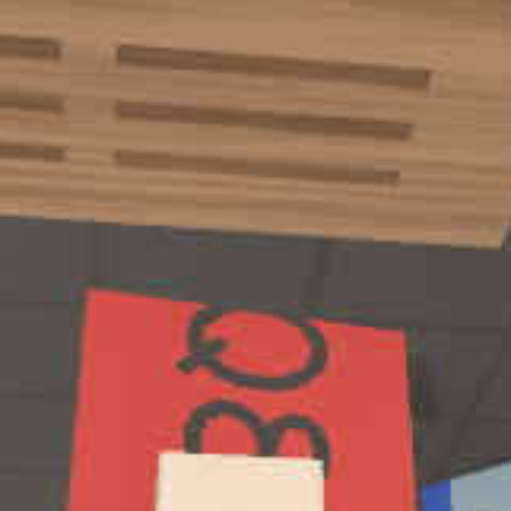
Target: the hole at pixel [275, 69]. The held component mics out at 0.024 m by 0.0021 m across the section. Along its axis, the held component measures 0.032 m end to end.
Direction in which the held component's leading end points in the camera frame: [-0.01, -0.82, 0.57]
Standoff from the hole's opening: 19 mm
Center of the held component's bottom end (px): (246, 317)
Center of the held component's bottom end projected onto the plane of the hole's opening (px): (250, 111)

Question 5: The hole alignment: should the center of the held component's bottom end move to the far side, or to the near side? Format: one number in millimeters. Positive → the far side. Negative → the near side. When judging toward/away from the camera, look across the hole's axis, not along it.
-5

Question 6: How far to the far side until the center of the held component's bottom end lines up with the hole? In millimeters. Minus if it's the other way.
-5
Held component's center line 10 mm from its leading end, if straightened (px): (244, 438)
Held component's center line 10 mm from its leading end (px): (246, 428)
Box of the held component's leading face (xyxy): [85, 286, 403, 346]

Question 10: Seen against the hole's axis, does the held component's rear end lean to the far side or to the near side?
Near side

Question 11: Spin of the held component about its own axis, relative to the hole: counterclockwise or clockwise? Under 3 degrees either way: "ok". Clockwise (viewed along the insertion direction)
Clockwise
